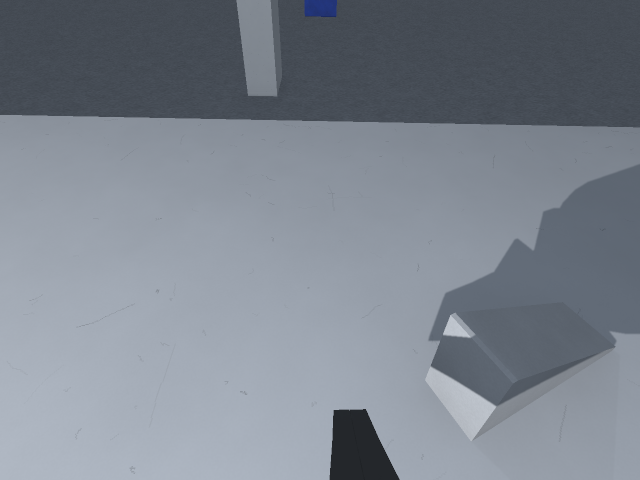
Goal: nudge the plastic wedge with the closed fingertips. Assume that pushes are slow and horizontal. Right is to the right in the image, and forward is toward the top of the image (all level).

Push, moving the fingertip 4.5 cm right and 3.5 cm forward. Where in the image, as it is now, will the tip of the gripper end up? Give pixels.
(476, 323)

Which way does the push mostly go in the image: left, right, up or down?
right

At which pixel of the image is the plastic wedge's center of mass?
(513, 357)

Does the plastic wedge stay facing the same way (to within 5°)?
No
